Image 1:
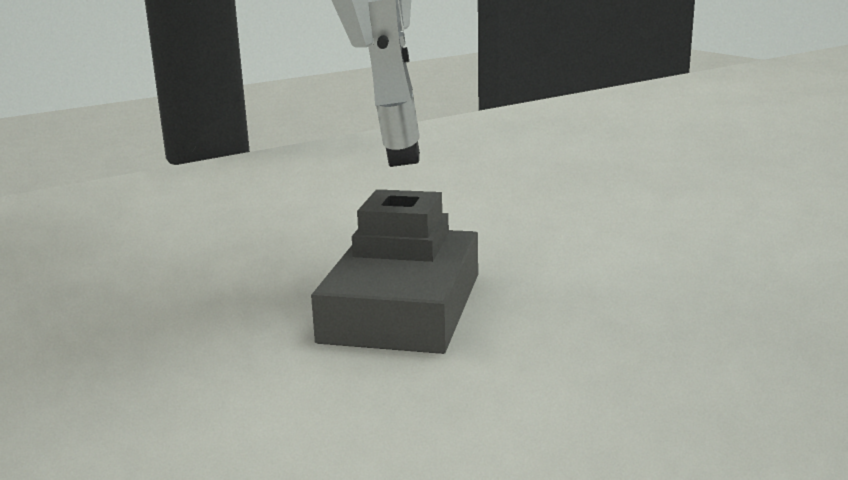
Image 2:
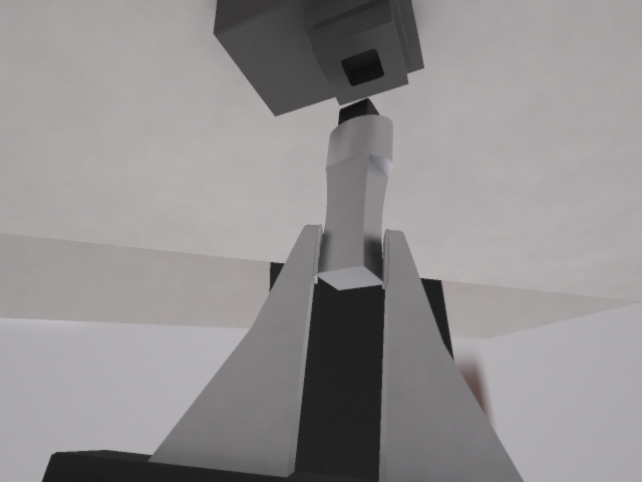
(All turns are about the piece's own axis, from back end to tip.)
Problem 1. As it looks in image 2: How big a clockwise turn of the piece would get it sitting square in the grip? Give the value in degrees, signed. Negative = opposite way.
+31
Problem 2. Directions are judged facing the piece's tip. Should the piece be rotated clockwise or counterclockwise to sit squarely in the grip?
Counterclockwise
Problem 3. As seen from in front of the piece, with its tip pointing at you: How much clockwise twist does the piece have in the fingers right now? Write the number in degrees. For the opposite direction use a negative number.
+31
